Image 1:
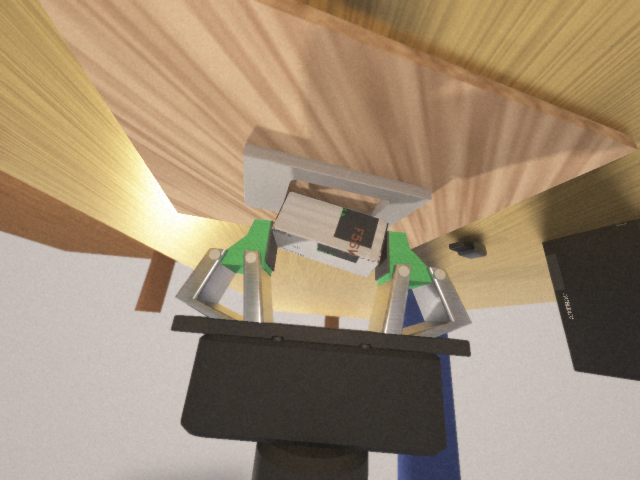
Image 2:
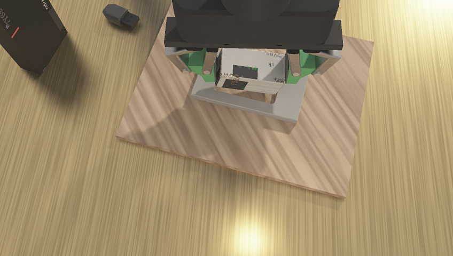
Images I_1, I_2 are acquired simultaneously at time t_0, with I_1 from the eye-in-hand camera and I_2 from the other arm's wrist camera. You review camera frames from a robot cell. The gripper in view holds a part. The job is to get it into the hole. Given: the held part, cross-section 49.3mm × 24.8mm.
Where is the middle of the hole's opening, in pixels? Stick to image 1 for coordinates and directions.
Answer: (335, 203)
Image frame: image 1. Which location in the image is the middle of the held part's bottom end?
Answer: (335, 218)
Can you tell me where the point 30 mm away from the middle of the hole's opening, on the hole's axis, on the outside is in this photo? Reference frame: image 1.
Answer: (331, 259)
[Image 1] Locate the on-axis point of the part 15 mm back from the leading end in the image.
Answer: (326, 244)
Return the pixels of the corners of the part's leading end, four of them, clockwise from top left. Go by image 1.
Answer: (288, 190), (388, 221), (375, 242), (291, 215)
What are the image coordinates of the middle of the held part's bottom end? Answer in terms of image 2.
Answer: (246, 76)
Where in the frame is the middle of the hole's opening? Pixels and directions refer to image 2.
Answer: (247, 83)
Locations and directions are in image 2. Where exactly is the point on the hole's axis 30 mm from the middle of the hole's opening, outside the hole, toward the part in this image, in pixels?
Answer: (248, 62)
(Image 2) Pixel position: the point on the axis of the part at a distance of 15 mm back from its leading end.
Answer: (252, 67)
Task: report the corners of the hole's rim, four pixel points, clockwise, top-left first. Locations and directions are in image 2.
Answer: (221, 62), (281, 77), (274, 104), (212, 89)
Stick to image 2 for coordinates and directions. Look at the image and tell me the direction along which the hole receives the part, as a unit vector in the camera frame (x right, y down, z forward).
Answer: [0.02, 0.41, 0.91]
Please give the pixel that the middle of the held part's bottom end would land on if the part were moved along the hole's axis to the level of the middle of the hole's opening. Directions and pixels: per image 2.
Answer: (246, 81)
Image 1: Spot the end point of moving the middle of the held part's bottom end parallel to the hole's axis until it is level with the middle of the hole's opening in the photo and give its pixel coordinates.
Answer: (336, 204)
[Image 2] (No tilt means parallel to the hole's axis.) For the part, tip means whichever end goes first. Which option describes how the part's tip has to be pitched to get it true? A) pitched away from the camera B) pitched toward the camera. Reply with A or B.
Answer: B
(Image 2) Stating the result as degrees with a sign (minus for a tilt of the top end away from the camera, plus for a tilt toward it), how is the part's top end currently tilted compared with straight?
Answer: +4°
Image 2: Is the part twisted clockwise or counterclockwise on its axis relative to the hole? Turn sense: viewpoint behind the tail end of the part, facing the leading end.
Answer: Counterclockwise
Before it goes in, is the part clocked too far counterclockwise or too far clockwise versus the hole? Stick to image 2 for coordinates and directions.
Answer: counterclockwise
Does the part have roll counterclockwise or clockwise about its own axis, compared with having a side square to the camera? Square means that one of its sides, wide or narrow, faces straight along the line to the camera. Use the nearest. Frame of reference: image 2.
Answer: Counterclockwise
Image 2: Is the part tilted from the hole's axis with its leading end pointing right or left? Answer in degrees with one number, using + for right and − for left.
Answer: -14
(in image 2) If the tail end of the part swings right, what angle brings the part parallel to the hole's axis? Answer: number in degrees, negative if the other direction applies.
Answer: -14
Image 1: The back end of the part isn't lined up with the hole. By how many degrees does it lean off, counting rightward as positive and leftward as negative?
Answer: -14°
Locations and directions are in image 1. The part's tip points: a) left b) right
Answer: b
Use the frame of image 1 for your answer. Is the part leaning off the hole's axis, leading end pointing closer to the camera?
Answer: No
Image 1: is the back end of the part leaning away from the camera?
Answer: no
